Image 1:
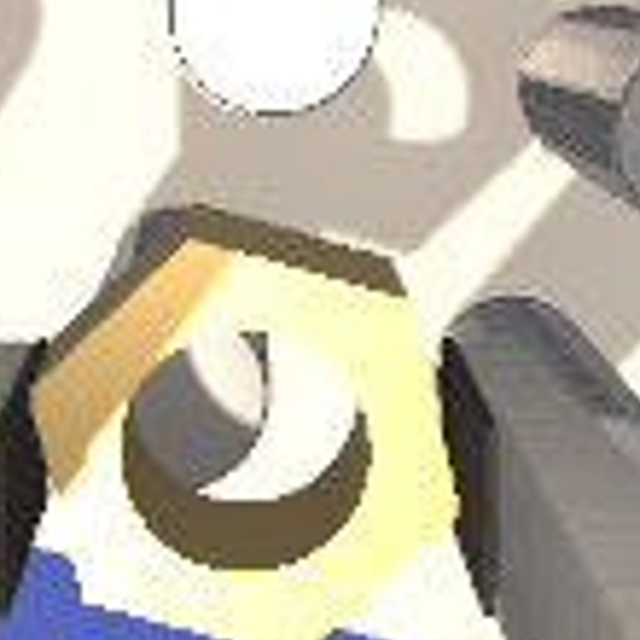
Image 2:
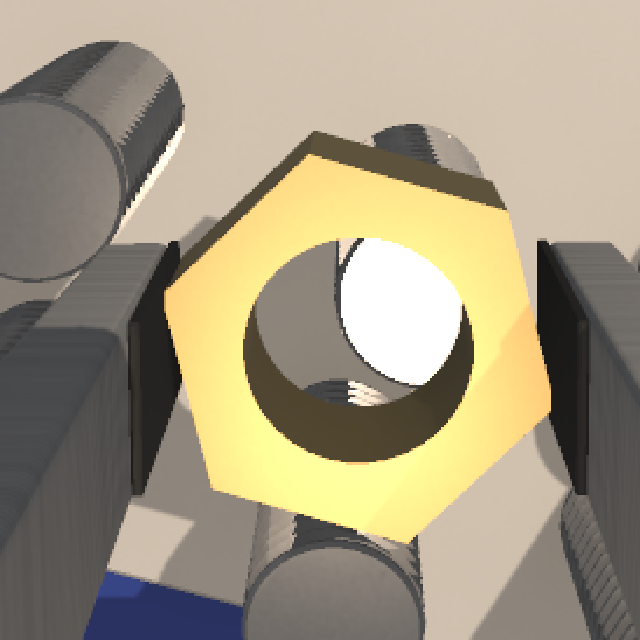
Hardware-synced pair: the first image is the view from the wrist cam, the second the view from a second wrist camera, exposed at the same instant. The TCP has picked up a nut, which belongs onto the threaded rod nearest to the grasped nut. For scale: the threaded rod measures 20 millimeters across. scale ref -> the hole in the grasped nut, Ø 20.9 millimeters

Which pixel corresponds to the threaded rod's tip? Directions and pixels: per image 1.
(166, 396)

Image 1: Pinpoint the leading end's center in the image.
(244, 393)

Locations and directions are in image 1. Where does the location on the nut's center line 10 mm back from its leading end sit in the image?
(244, 427)

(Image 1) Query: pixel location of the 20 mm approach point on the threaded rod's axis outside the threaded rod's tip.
(155, 461)

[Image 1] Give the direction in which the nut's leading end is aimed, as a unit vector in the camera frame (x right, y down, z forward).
[0.00, -0.17, 0.99]

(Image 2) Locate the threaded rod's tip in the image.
(430, 299)

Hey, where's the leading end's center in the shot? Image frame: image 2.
(358, 306)

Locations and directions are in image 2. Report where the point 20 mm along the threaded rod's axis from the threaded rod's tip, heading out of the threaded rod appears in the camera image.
(440, 359)

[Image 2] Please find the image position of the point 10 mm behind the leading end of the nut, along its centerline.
(358, 331)

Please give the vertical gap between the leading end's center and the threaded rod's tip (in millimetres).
0.7

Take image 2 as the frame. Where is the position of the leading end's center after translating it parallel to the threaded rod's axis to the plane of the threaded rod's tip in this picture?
(358, 304)

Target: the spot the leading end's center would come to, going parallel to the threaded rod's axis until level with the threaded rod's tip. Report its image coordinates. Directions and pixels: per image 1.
(244, 391)

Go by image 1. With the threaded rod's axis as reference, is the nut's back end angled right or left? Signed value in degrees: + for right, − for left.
0

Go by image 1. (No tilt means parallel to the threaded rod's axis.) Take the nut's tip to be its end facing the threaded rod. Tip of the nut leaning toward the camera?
Yes

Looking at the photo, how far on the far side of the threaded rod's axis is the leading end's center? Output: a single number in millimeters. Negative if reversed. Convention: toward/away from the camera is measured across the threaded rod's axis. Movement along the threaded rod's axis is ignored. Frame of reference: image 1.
-1.1

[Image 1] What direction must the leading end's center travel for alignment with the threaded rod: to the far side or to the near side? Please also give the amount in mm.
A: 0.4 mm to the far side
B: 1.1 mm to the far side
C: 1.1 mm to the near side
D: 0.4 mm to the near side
B

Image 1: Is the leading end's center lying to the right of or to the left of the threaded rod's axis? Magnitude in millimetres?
7.2 mm right

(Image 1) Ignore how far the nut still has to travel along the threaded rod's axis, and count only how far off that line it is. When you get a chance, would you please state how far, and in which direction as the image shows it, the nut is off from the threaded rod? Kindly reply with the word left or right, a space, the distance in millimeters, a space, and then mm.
right 7.2 mm
